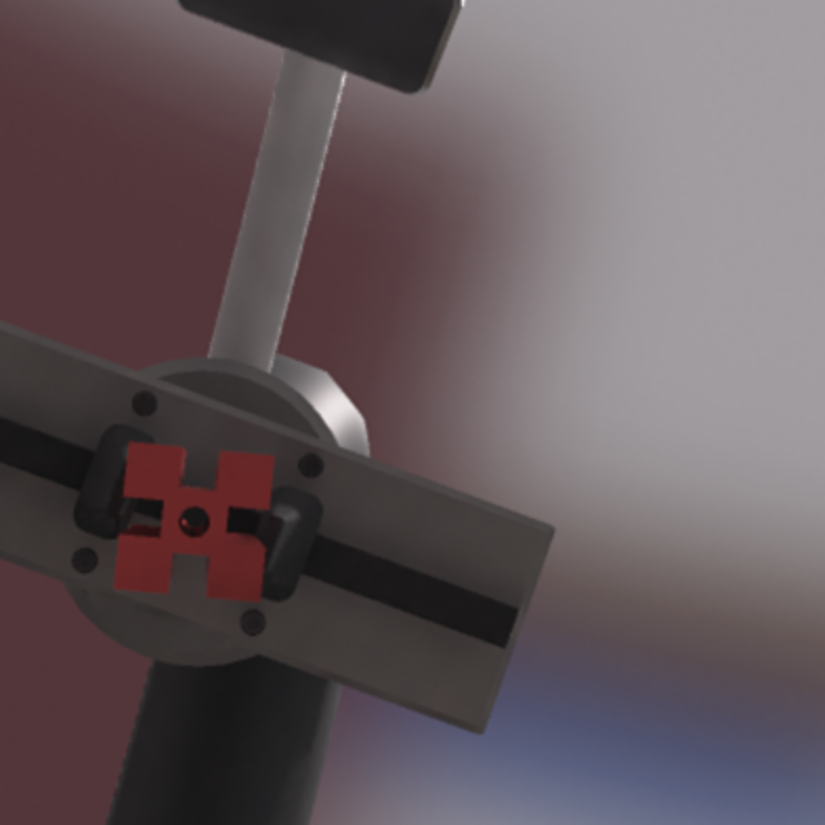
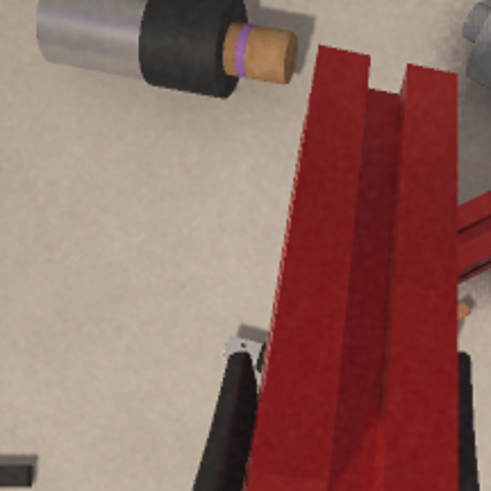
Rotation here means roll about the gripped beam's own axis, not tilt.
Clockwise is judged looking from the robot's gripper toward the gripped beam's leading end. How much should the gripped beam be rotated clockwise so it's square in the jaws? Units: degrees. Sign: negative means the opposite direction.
-15
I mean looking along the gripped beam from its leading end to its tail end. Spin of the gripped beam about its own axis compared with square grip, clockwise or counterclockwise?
counterclockwise
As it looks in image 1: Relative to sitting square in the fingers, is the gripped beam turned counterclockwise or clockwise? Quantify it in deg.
counterclockwise, 15 degrees
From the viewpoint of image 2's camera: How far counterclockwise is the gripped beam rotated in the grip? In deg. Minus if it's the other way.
-15
